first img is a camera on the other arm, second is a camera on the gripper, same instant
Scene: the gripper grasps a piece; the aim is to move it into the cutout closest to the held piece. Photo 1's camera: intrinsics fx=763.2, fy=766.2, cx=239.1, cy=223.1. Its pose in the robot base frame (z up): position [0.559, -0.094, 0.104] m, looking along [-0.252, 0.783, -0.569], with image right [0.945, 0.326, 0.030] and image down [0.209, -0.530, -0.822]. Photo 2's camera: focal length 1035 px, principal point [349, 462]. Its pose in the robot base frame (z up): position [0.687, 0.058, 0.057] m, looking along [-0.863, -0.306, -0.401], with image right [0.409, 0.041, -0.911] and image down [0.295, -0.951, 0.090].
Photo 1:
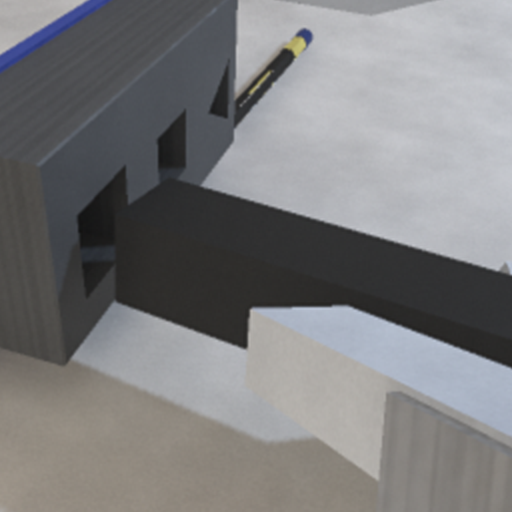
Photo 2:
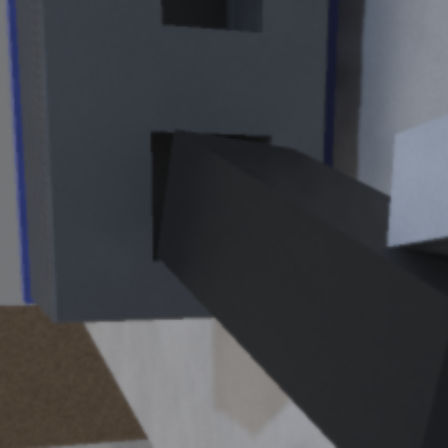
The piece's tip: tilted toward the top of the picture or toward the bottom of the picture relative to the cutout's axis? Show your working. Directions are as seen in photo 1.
Tip at [142, 238]
50 mm back along its center line: [332, 299]
If it were straight, that would be at [340, 285]
The difference has a component of 15.7 px toward the bottom of the picture
At about 4.44 px/mm, that's 15.7 / 4.44 = 3.5 mm
Its rear end leans asin(3.5 / 50) = 4° that way, so its tip points toward the top of the picture
So: Up

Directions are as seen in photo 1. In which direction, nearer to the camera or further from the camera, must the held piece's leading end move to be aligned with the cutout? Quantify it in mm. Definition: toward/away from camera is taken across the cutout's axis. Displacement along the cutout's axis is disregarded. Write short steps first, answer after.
Photo 1: tip at [142, 238], cutout at [106, 231]
Photo 2: tip at [225, 202], cutout at [212, 198]
Let g be the gap along the axis, d the offset away from photo 1's camera, and s the offset downward in photo 1
s ≈ -0.4 mm
In photo 1 it looks 9.1 mm out along the axis: 0.91 g + 0.41 d = 9.1
In photo 2 it looks 0.1 mm across the axis (down is positive): -0.9 d + 0.43 s = 0.1
Solving: g = 10.1 mm, d = -0.3 mm
So: Further, 0.3 mm

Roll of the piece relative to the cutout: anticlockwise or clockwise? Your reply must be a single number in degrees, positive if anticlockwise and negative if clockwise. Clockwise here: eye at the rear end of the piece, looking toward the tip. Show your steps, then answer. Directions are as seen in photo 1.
Across its tip, its midline runs from [142, 279] to [143, 194]
Matched to the cutout, that would run from [145, 276] to [140, 197]
So it's rolled about 7° clockwise
So: -7

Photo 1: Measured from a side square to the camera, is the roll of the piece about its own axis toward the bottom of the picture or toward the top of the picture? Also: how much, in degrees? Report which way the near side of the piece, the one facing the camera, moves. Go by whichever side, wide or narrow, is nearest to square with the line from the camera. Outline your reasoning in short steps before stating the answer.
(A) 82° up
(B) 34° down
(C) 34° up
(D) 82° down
Across its tip, its midline runs from [142, 279] to [143, 194]
Square to the camera, that would run from [127, 284] to [157, 192]
So it's rolled about 34° toward the bottom of the picture
So: B

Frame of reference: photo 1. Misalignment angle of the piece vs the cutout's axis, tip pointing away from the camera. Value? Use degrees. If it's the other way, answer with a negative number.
6

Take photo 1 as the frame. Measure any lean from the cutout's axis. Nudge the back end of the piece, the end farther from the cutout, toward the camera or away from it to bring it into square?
Away from it

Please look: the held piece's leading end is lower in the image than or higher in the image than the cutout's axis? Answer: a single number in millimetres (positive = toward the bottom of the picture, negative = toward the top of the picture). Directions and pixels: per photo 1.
-0.4

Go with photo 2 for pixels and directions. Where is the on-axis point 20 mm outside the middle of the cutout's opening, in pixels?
[244, 206]

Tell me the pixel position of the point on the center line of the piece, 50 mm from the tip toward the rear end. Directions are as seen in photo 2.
[320, 270]

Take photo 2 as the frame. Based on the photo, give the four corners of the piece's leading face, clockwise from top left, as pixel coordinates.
[174, 128], [293, 148], [272, 268], [157, 256]

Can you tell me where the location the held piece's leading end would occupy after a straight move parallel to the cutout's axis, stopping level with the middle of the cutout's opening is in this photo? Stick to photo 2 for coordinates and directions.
[210, 198]

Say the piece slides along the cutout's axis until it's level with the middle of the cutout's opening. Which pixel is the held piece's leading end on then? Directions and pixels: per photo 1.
[105, 229]

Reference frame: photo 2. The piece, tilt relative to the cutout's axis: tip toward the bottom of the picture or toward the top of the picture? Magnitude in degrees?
Up, 7°
